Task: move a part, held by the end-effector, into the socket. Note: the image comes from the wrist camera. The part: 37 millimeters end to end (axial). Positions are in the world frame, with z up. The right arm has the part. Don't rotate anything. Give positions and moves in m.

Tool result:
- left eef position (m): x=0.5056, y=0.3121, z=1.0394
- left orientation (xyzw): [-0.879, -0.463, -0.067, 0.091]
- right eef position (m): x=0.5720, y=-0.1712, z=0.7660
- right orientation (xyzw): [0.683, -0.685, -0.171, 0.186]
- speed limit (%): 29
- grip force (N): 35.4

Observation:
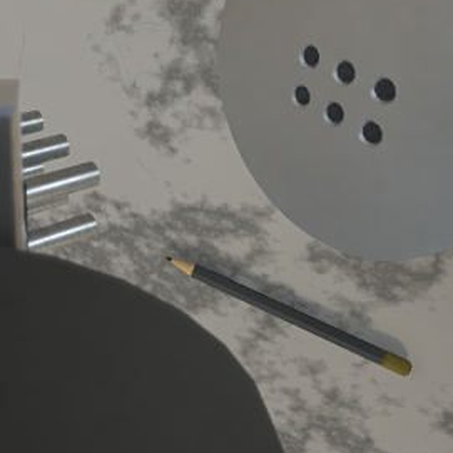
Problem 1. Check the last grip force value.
35.4 N
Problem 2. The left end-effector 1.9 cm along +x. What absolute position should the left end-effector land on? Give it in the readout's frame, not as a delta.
x=0.5246, y=0.3121, z=1.0394
